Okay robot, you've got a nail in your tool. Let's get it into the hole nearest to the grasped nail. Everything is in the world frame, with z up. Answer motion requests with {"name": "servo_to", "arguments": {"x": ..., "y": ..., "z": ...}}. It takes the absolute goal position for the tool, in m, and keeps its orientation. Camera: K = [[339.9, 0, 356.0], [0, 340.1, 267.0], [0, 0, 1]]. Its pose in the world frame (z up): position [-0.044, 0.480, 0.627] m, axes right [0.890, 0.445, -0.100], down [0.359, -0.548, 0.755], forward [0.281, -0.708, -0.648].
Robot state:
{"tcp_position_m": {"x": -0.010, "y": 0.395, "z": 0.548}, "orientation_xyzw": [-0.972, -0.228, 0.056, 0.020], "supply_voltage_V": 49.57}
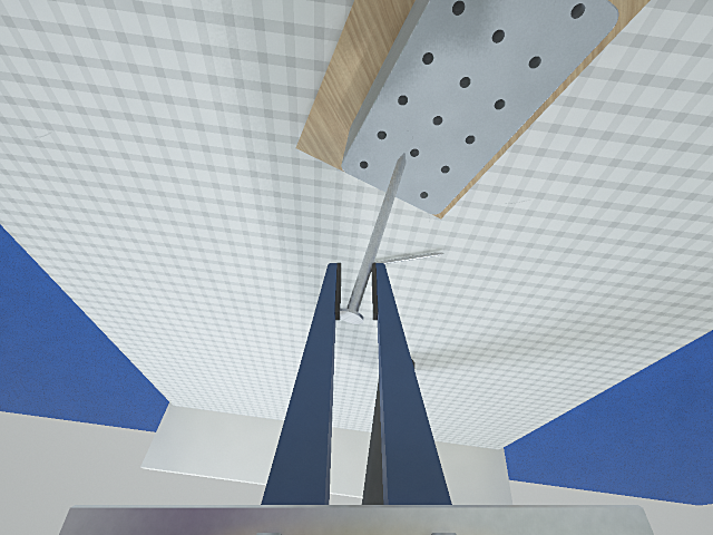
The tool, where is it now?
{"x": -0.010, "y": 0.395, "z": 0.548}
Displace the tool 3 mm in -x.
{"name": "servo_to", "arguments": {"x": -0.013, "y": 0.395, "z": 0.548}}
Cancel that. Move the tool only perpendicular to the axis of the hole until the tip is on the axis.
{"name": "servo_to", "arguments": {"x": -0.014, "y": 0.399, "z": 0.548}}
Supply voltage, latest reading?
49.57 V
